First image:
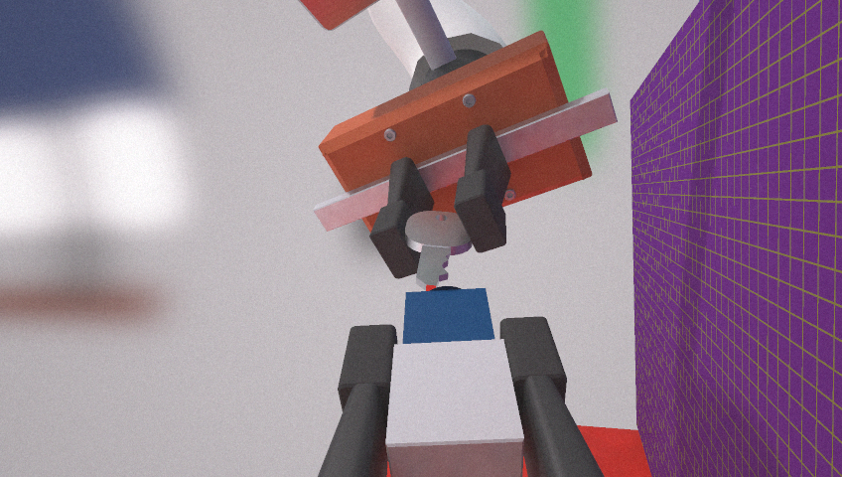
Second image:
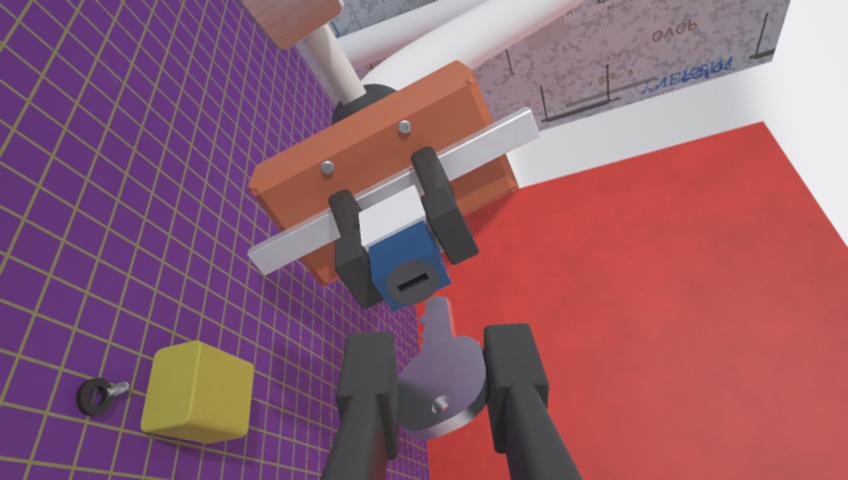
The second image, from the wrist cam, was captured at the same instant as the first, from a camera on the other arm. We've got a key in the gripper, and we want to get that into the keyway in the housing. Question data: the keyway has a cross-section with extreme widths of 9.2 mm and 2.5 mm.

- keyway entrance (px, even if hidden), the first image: (446, 310)
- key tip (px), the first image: (431, 288)
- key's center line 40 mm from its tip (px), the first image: (441, 216)
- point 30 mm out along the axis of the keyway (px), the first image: (443, 249)
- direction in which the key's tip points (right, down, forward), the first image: [-0.11, 0.52, -0.85]
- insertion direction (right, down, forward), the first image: [-0.01, 0.48, -0.87]
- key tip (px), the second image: (432, 301)
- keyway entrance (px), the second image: (412, 282)
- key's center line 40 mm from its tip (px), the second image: (446, 424)
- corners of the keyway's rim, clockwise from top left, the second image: (396, 286), (425, 272), (429, 278), (400, 292)
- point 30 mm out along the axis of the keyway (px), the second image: (430, 353)
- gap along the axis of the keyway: 11.1 mm
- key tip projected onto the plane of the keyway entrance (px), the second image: (426, 278)
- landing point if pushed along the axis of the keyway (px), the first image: (431, 314)
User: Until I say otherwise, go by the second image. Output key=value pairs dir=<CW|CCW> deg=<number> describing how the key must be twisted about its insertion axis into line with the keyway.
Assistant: dir=CW deg=6.3
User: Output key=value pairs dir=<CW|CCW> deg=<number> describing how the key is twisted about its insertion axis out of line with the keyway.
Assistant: dir=CCW deg=6.3
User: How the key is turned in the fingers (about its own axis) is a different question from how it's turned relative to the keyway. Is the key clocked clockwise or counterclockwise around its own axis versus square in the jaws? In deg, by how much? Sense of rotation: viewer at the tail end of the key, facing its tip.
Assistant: counterclockwise, 28.0 degrees
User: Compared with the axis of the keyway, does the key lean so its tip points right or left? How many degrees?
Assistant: right, 6.2 degrees
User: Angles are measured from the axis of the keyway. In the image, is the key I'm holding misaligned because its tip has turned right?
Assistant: Yes
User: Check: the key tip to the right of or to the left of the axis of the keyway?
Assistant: right
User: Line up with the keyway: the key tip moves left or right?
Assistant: left
